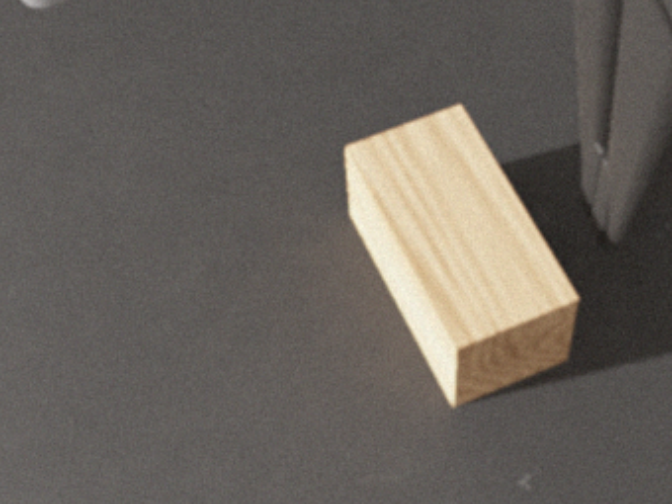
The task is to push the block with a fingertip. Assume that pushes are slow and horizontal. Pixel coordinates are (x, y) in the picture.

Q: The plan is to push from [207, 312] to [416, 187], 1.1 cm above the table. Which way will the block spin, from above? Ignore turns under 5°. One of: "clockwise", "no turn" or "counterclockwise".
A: clockwise
